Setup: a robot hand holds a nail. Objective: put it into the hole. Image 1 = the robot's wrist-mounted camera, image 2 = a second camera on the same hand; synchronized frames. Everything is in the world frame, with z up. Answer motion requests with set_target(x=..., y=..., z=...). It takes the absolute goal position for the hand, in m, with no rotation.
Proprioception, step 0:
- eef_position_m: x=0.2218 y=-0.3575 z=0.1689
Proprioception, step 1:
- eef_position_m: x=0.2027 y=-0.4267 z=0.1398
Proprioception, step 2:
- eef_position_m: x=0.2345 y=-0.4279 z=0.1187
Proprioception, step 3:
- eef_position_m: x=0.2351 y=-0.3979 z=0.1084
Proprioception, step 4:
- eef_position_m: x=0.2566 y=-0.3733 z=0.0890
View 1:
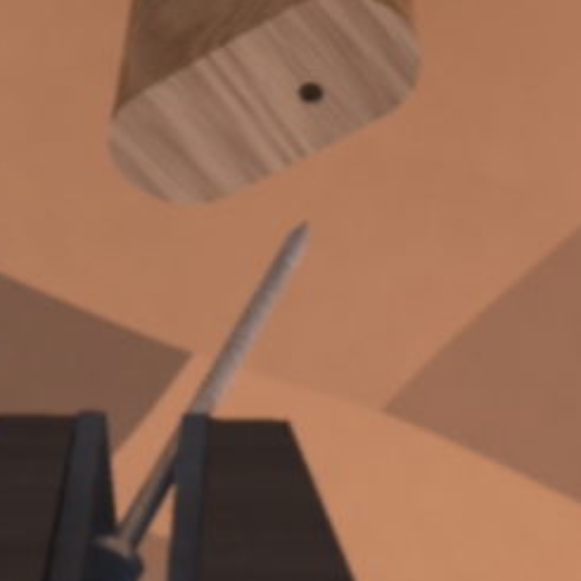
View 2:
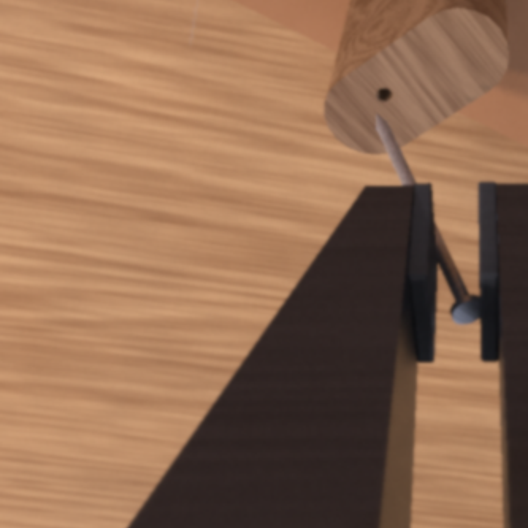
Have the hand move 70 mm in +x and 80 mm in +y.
set_target(x=0.3266, y=-0.2933, z=0.0890)

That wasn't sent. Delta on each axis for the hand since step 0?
x=0.0348 y=-0.0158 z=-0.0799

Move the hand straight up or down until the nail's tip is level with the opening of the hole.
set_target(x=0.2566, y=-0.3733, z=0.0743)
